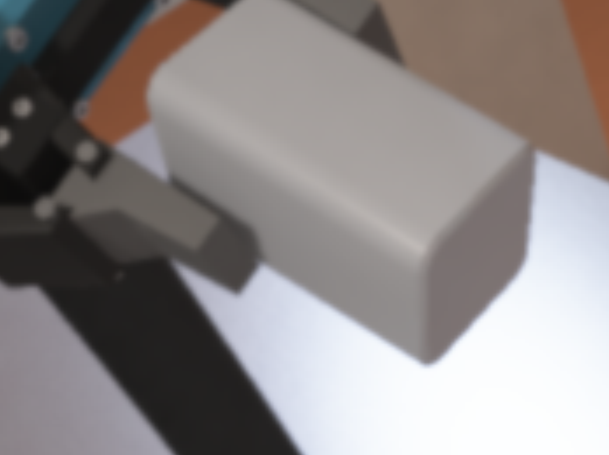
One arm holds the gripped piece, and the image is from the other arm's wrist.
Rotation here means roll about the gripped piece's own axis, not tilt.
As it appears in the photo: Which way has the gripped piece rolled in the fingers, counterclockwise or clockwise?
clockwise
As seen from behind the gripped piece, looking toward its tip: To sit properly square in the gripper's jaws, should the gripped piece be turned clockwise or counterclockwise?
clockwise
